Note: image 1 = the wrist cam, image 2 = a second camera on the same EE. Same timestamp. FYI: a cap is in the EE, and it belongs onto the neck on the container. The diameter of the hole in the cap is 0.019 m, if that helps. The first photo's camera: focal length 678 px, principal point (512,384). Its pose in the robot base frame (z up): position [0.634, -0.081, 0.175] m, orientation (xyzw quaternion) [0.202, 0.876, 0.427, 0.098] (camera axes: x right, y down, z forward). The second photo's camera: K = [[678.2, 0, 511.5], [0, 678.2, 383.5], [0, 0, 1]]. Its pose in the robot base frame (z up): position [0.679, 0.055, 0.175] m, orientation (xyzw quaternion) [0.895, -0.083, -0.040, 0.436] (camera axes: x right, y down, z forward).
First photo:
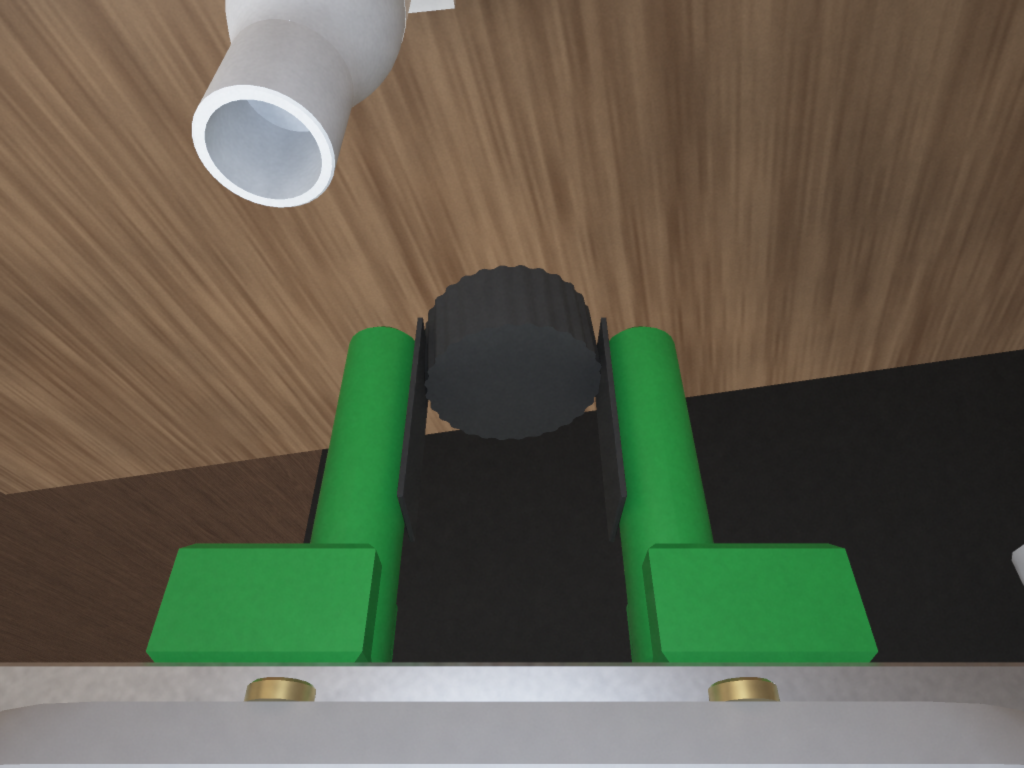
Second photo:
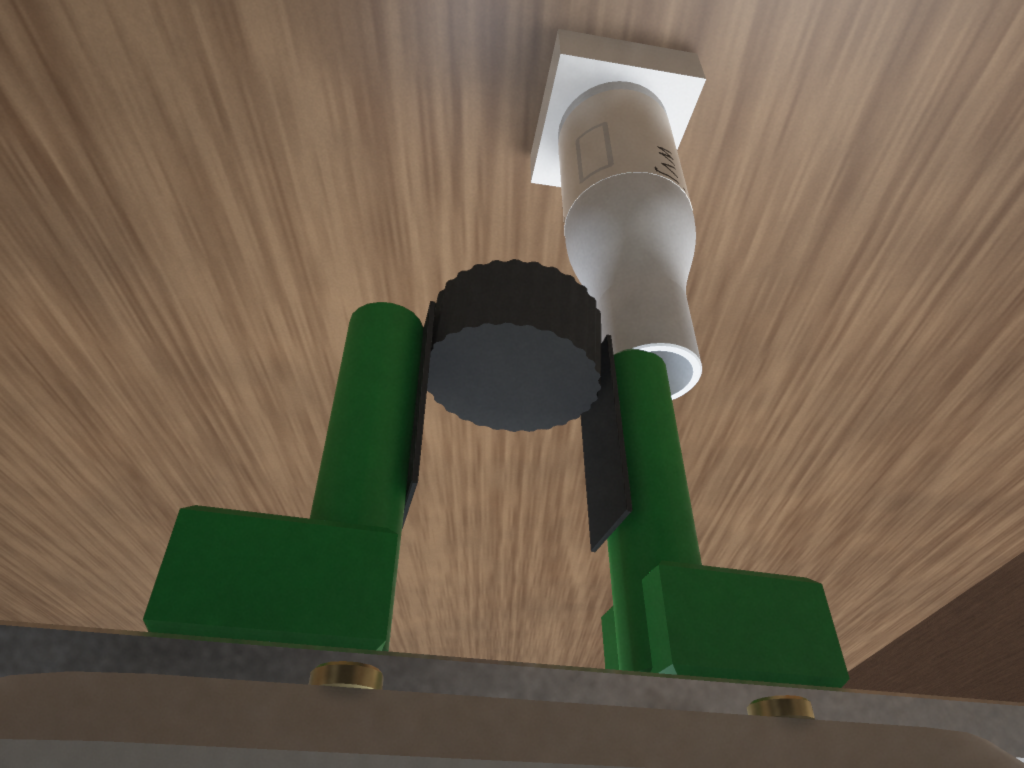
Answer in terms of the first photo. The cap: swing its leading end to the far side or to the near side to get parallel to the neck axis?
near side
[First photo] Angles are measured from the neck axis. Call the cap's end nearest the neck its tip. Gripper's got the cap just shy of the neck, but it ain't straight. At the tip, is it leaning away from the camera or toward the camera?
Away
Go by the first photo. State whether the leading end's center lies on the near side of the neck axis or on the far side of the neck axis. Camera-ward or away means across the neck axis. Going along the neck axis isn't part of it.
far side
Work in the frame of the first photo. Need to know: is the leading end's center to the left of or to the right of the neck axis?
right
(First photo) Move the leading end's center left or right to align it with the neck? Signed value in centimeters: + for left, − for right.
3.7
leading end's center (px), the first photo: (508,329)
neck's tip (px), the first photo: (264,152)
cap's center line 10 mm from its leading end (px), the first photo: (513,381)
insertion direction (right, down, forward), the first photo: [0.00, -0.79, 0.62]
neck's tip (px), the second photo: (652,376)
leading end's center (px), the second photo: (517,321)
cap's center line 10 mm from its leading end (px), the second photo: (511,376)
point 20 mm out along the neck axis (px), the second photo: (667,468)
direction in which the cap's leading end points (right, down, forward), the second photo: [0.08, -0.80, 0.60]
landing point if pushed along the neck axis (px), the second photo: (516,261)
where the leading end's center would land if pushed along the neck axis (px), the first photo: (508,269)
